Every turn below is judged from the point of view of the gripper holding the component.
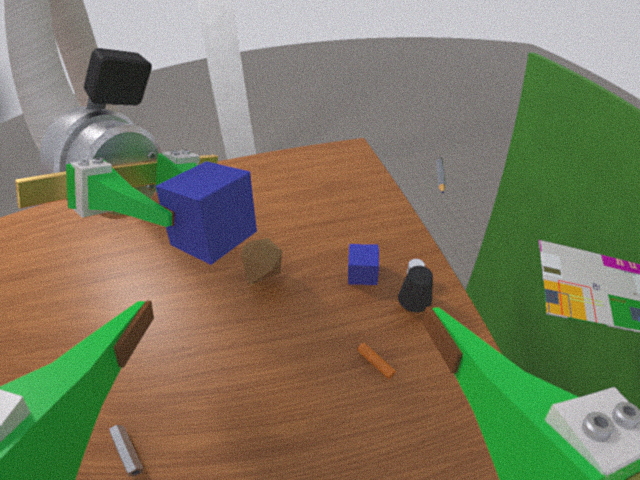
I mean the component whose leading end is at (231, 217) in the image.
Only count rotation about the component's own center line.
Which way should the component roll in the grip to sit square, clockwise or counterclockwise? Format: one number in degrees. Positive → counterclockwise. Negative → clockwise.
+15
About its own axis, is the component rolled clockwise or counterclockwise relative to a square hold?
Clockwise
